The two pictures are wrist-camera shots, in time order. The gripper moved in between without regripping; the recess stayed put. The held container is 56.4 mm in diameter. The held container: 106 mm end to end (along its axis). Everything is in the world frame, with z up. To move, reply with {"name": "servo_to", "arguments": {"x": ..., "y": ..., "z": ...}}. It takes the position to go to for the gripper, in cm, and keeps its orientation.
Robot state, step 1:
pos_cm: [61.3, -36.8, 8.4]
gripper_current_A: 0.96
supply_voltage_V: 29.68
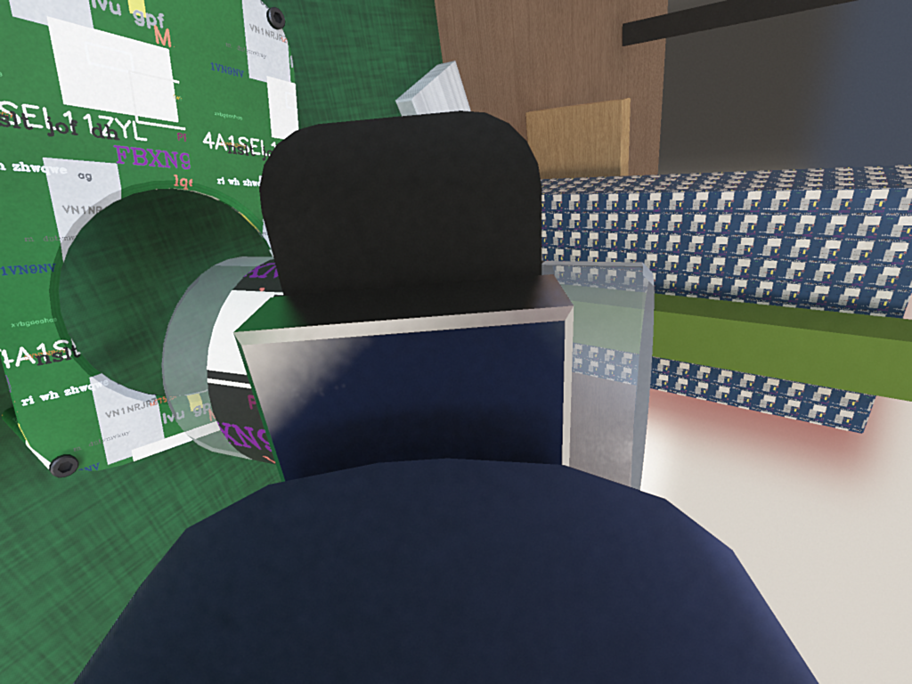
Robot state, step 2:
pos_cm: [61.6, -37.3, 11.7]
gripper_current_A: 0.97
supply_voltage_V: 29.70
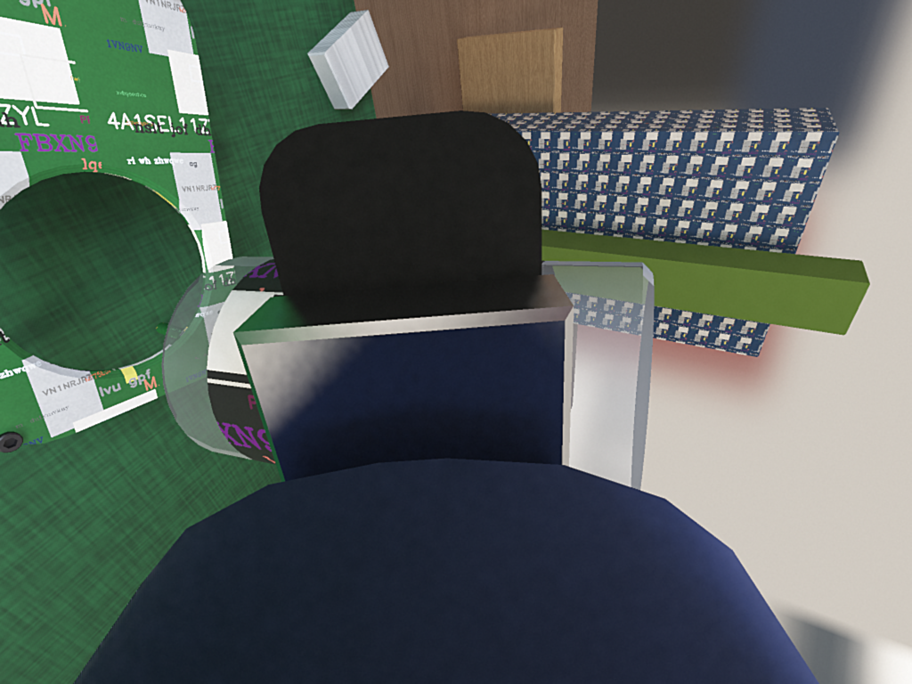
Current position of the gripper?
[61.6, -37.3, 11.7]
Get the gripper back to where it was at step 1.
{"name": "servo_to", "arguments": {"x": 61.3, "y": -36.8, "z": 8.4}}
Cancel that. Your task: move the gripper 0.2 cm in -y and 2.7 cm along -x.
{"name": "servo_to", "arguments": {"x": 58.9, "y": -37.5, "z": 11.7}}
